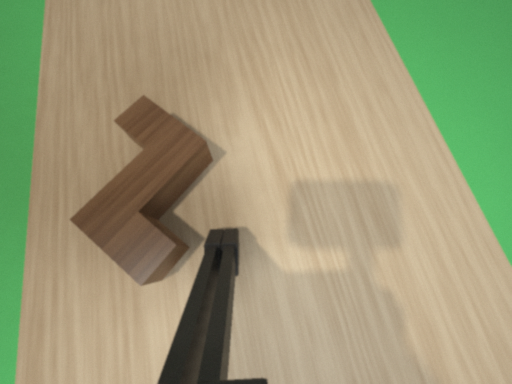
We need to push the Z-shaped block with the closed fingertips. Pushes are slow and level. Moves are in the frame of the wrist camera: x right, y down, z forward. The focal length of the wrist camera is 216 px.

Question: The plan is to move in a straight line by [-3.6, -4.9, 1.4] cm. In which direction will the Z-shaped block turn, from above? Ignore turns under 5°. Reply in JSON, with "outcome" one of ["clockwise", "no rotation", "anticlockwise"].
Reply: {"outcome": "anticlockwise"}

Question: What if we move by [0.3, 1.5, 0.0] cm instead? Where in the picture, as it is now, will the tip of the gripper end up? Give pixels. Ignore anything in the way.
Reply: [229, 268]

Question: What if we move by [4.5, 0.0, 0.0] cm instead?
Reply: [297, 243]

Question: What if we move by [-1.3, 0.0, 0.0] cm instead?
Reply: [204, 243]

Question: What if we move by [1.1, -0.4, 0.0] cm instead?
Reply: [243, 236]

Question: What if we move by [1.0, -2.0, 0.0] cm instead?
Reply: [240, 211]
